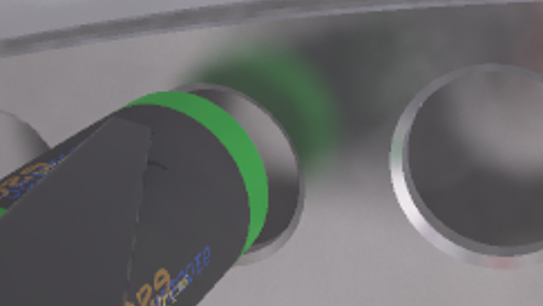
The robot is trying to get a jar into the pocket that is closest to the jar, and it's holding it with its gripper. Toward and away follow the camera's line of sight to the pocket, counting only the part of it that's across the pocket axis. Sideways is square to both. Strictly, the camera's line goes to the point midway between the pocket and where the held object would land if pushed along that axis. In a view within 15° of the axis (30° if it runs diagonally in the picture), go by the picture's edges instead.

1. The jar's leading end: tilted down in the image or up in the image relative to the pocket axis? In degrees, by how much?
0°
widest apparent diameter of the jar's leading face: 166 px
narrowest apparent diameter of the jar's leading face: 136 px
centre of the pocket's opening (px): (212, 178)
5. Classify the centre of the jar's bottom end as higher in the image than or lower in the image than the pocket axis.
higher
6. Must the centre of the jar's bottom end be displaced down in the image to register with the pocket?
yes
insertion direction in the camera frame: [0.24, -0.46, 0.85]
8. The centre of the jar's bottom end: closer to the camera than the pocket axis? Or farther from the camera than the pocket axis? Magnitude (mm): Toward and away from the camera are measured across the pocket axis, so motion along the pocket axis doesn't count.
closer, 3.4 mm
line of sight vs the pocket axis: 34°
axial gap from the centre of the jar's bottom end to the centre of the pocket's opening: 12.7 mm
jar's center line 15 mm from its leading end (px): (151, 206)
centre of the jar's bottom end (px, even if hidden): (185, 178)
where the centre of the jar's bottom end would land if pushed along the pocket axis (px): (212, 157)
